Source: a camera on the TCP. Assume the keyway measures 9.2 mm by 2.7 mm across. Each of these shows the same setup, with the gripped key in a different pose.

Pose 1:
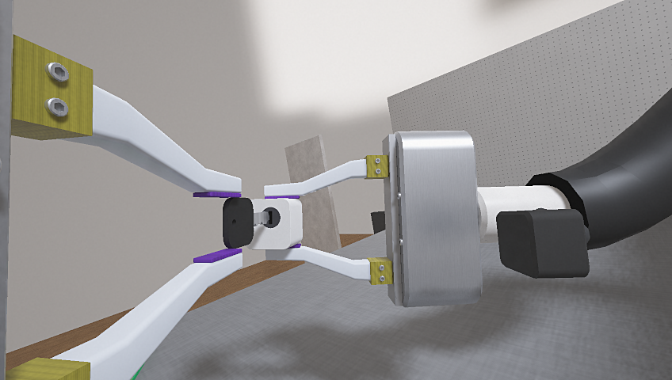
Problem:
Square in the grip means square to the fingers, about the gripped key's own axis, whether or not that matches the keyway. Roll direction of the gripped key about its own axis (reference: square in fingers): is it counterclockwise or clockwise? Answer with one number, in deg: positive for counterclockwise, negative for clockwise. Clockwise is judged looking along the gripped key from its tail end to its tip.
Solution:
0
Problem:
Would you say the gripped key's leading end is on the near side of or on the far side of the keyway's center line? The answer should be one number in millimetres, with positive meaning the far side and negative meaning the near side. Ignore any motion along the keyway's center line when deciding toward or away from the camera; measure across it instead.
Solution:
0
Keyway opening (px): (270, 217)
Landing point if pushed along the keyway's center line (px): (270, 217)

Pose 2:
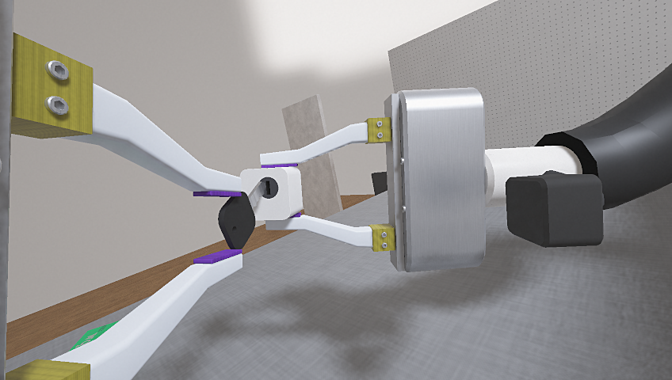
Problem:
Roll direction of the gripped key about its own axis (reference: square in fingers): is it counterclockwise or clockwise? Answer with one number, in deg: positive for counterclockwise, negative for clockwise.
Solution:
-1
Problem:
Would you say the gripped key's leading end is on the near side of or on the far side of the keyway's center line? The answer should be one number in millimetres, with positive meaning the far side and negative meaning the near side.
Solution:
1
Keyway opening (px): (268, 187)
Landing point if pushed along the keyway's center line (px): (266, 184)
